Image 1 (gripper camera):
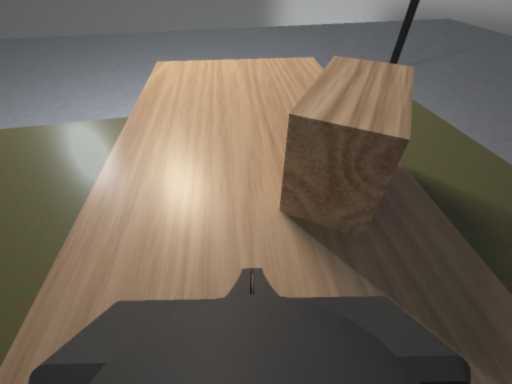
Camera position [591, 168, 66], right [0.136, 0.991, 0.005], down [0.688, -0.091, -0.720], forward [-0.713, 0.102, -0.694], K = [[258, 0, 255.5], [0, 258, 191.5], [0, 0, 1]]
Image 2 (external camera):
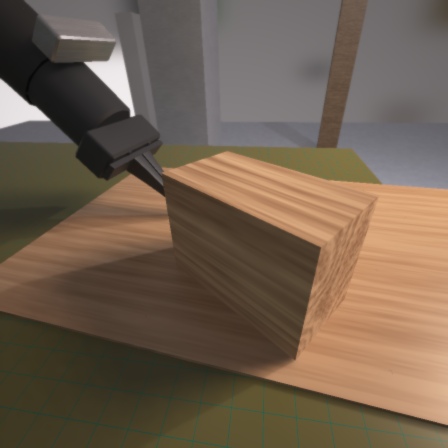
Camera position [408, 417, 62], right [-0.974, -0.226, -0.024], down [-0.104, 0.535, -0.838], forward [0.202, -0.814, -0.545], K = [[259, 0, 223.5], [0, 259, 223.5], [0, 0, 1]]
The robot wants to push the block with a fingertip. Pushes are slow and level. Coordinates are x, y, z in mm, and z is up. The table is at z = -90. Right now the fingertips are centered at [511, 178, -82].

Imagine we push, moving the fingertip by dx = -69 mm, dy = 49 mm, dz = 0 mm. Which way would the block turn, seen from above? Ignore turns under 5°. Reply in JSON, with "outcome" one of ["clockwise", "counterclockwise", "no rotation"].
{"outcome": "clockwise"}

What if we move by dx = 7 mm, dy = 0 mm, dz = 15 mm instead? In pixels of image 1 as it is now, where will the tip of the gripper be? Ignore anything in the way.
[253, 270]

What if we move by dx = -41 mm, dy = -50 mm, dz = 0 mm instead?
[176, 228]
